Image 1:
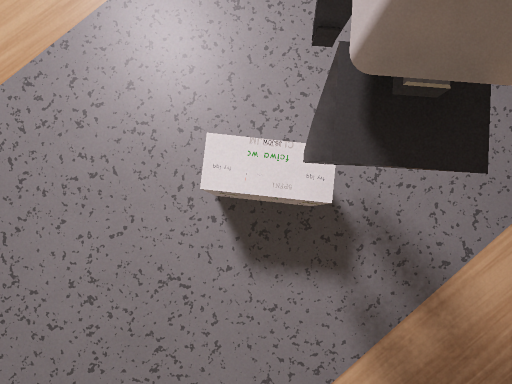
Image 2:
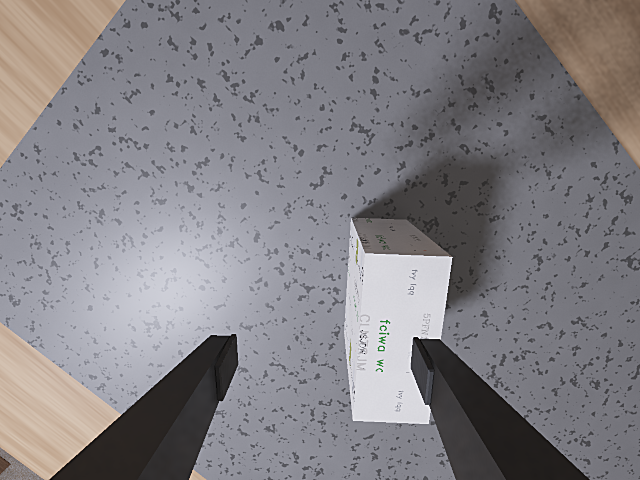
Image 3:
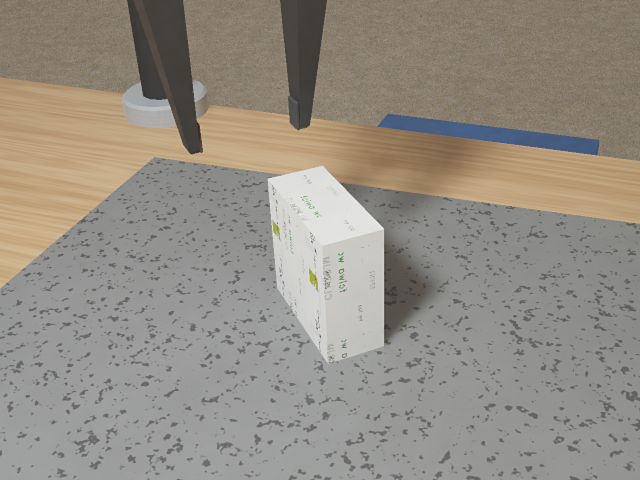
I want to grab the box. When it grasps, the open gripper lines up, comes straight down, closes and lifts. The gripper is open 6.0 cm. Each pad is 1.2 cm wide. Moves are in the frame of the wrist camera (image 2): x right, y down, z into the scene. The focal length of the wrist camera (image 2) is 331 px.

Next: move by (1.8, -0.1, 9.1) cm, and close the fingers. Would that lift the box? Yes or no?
No

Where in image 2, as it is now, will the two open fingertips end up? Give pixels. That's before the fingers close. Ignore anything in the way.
(302, 298) and (399, 300)

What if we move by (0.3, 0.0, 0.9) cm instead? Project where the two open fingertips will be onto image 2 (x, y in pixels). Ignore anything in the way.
(253, 341) and (413, 343)

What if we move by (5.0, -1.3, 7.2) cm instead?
(357, 283) and (463, 284)
